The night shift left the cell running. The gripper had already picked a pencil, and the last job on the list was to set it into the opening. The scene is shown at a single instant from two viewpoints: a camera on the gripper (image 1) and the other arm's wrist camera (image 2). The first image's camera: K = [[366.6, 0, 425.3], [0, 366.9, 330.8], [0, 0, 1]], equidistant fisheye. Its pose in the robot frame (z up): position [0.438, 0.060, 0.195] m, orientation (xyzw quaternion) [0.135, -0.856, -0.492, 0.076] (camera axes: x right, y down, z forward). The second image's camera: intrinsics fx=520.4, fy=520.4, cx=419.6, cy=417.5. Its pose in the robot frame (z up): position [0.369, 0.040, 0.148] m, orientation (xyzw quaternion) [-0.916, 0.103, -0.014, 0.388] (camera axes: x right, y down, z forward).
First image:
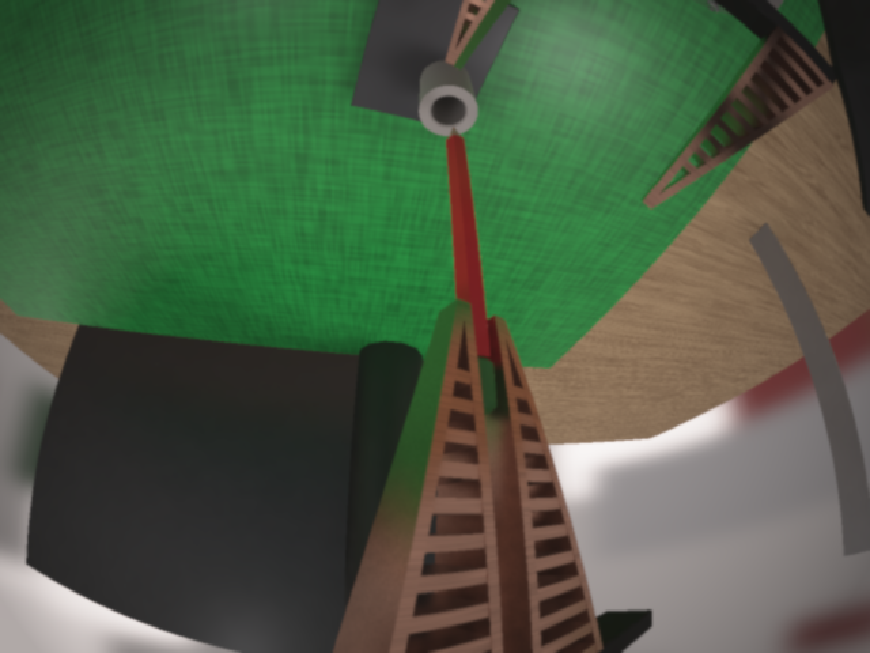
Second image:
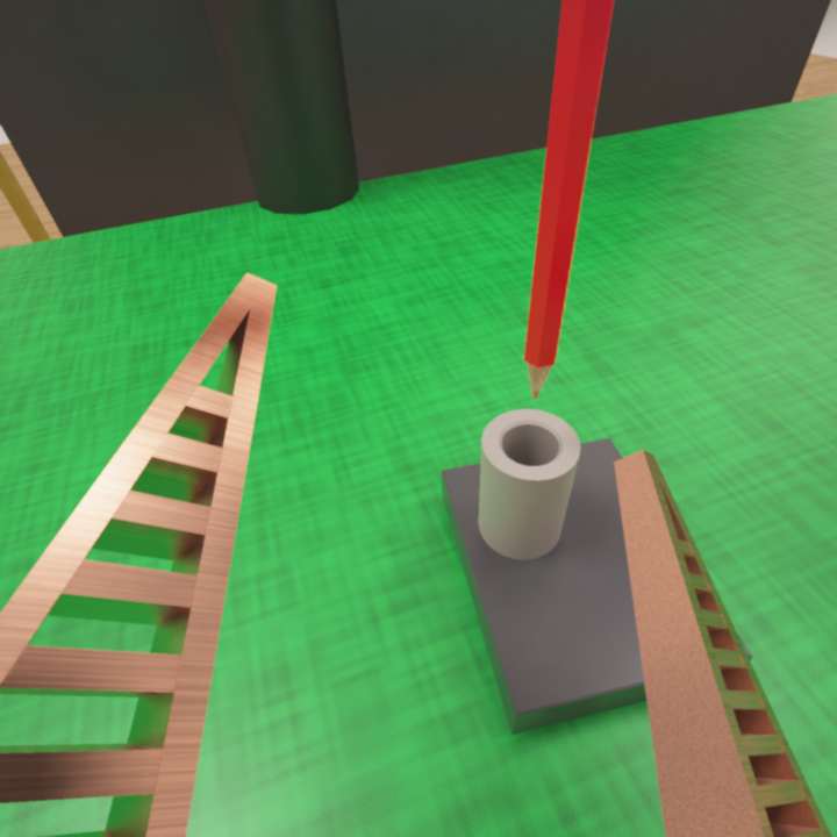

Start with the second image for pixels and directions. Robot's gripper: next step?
It's lined up and straight, so slide it straight in.
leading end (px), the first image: (453, 127)
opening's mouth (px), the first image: (448, 111)
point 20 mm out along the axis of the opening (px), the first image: (451, 134)
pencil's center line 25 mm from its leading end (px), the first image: (457, 162)
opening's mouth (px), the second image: (530, 442)
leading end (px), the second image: (534, 398)
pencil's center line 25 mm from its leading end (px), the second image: (547, 302)
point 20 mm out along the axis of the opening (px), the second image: (538, 381)
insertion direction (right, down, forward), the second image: [0.05, 0.71, 0.70]
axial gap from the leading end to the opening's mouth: 16 mm
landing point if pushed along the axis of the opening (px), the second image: (528, 445)
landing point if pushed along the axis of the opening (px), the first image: (451, 110)
